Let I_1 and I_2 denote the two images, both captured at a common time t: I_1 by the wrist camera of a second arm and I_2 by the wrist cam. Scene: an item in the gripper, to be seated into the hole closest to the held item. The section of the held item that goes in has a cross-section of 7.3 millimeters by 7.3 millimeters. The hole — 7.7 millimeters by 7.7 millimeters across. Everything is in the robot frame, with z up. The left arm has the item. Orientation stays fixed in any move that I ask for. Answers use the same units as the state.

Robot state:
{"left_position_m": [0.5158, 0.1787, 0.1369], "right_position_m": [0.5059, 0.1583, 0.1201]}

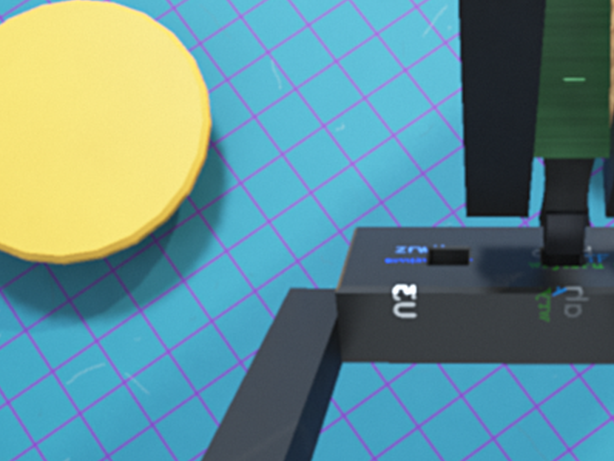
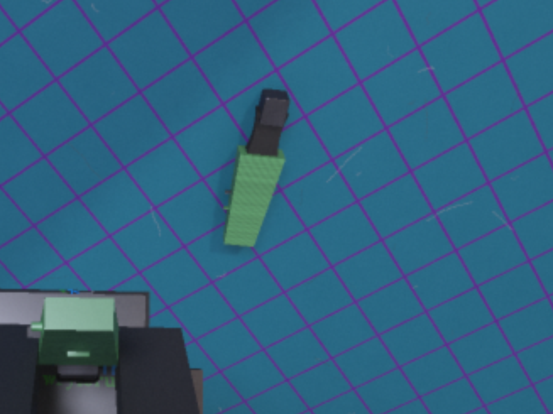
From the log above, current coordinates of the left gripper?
[0.5158, 0.1787, 0.1369]
